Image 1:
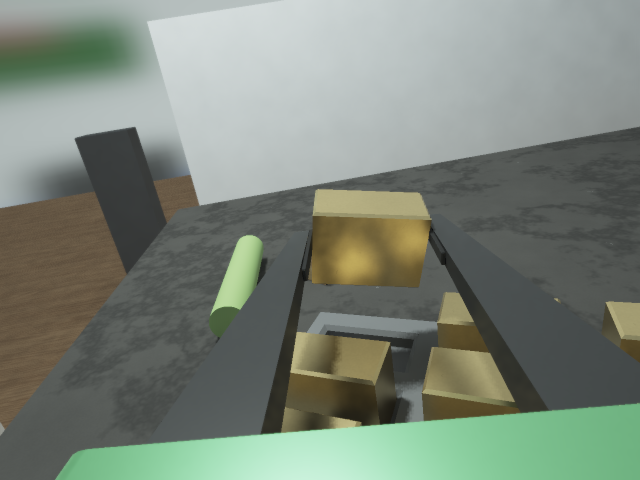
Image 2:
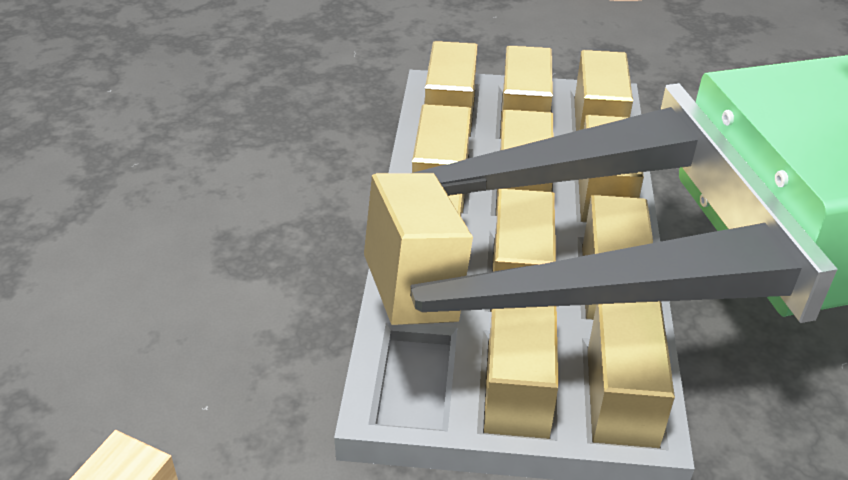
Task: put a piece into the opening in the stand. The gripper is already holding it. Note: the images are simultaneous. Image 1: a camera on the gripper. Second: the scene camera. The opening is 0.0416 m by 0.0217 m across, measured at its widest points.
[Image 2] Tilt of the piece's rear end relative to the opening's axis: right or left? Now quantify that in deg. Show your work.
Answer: Bottom at (408,288)
30 mm back along its center line: (419,204)
If it were straight, that would be at (409,216)
The difference has a component of 10.7 px right
At about 3.35 px/mm, that's 10.7 / 3.35 = 3.2 mm
Its rear end leans asin(3.2 / 30) = 6° that way, so its bottom points left
=> 6° right
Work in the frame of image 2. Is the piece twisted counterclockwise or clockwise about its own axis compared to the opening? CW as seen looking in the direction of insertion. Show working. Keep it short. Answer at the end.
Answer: Across its bottom, its midline runs from (379,289) to (437,287)
Matched to the opening, that would run from (378,284) to (438,293)
So it's rolled about 19° counterclockwise
=> Counterclockwise
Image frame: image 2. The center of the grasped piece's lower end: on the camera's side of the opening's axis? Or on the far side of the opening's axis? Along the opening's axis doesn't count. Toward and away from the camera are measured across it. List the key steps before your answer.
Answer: Image 2: bottom at (408,288), opening at (415,373)
Image 1: bottom at (363,271), opening at (361,345)
Let g be the gap along the axis, d the offset away from image 2's camera, and s the offset to the right in image 2
s ≈ -2.3 mm
In image 2 it looks 26.7 mm out along the axis: 0.65 g + 0.76 d = 26.7
In image 1 it looks 29.0 mm out along the axis: 0.79 g - 0.17 d - 0.58 s = 29.0
Solving: g = 36.0 mm, d = 4.4 mm
=> Far side
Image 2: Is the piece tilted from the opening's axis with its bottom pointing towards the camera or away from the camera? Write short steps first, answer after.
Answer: If it were straight, the piece would be seen about 46° from end-on
It's seen about 58° from end-on
Its rear end leans 58 - 46 = 12° away from the camera, so its bottom points towards the camera
=> Towards
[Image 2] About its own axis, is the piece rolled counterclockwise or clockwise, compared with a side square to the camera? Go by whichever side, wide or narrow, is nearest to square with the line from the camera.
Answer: Counterclockwise
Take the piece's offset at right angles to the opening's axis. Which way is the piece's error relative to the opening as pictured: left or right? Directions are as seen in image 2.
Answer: Left
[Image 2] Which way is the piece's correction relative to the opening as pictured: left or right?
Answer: Right
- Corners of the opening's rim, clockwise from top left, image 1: (326,327), (413,335), (404,368), (309,356)
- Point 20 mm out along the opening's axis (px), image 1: (356,307)
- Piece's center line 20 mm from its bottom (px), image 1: (367,228)
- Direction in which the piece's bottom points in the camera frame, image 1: [-0.03, 0.85, 0.53]
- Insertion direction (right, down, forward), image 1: [0.15, 0.91, 0.38]
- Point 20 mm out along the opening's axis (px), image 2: (415,333)
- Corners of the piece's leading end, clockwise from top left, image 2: (366,258), (422,256), (454,322), (393,325)
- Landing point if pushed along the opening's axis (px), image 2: (408,363)
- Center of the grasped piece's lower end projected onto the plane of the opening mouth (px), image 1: (372,343)
